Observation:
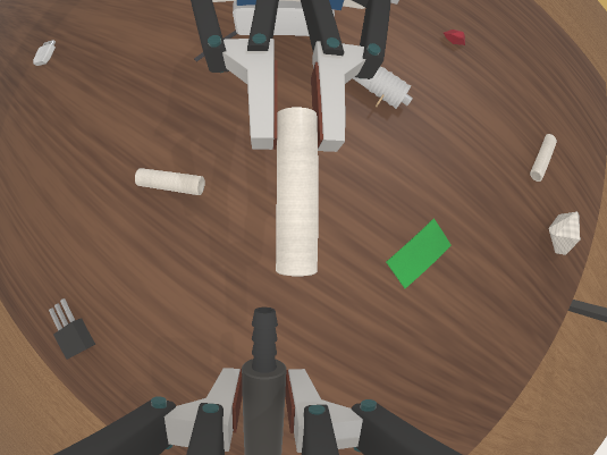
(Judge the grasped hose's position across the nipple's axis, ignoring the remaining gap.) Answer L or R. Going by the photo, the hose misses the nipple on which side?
R
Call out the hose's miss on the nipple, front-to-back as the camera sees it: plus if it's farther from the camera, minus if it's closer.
-9.1 mm
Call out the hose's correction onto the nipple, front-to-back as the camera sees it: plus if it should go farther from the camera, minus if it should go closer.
+9.1 mm
